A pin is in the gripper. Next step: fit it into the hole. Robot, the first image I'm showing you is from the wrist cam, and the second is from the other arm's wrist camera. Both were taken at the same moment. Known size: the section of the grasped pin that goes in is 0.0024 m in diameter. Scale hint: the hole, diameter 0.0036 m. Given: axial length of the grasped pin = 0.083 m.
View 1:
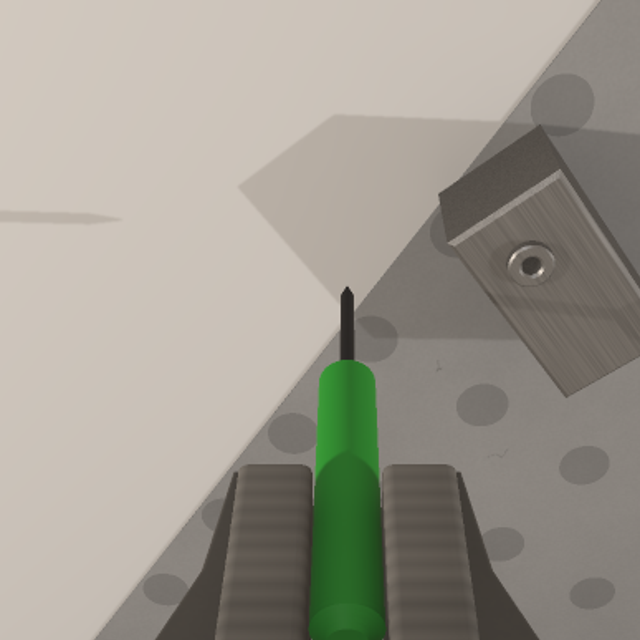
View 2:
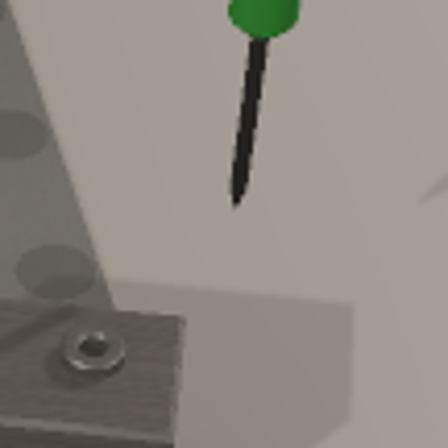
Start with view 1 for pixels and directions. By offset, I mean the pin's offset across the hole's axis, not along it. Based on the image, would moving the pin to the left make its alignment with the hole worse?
Yes
